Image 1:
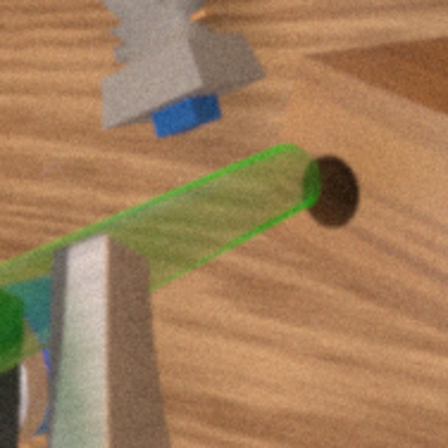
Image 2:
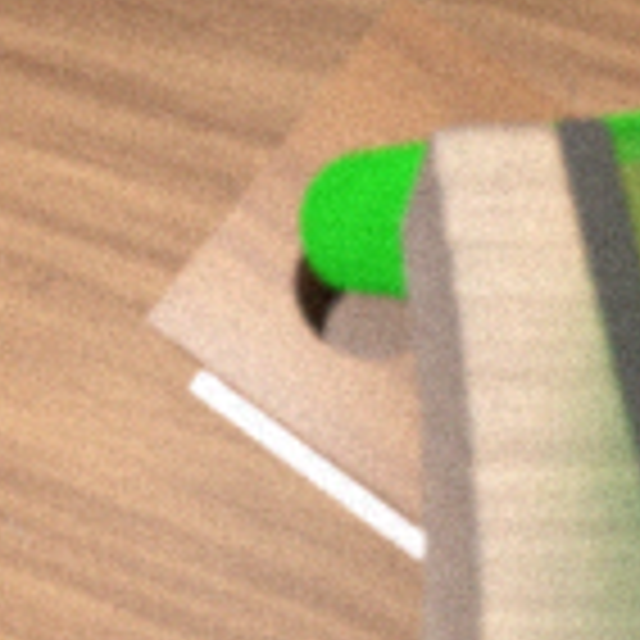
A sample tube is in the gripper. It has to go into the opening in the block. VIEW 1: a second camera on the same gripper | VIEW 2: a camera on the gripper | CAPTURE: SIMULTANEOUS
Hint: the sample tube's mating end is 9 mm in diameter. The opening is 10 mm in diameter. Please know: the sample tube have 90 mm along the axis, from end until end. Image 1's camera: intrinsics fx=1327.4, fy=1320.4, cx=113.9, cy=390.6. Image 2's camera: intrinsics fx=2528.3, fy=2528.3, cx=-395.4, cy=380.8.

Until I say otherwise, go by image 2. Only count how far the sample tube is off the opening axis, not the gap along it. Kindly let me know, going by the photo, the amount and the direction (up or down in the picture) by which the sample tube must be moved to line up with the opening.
Down, 3 mm
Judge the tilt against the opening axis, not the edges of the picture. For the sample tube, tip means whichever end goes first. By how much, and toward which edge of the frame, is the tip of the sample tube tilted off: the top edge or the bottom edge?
8° toward the top edge
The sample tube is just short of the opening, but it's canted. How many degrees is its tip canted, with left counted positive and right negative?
+14°
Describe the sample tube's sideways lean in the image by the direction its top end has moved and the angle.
Right, 14°
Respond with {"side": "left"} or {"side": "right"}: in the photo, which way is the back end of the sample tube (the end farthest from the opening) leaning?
{"side": "right"}
